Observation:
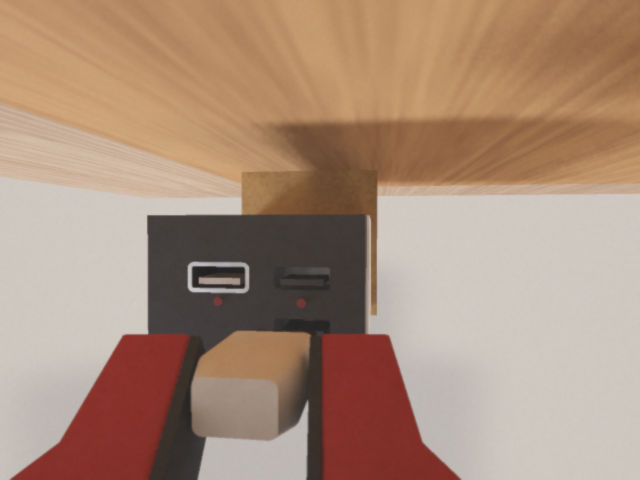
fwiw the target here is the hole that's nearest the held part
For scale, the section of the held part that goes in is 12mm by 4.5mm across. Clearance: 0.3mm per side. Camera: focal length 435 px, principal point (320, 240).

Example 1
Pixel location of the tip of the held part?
(287, 341)
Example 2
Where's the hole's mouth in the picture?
(301, 330)
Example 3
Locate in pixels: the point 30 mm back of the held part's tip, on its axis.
(239, 402)
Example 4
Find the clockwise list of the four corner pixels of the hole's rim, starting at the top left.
(273, 318), (329, 319), (329, 342), (273, 341)
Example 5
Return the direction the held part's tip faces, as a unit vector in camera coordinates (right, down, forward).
[0.13, -0.03, 0.99]
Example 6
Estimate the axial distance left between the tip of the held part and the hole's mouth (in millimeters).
9.9 mm
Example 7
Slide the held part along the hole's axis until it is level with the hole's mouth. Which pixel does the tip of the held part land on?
(296, 330)
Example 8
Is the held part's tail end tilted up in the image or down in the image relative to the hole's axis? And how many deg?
down, 1°
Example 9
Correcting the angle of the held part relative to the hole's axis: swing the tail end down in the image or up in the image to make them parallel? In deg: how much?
up, 1°
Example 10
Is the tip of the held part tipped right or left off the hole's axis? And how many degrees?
0°
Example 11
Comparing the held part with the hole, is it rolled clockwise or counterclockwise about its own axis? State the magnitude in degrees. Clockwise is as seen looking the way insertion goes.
0°
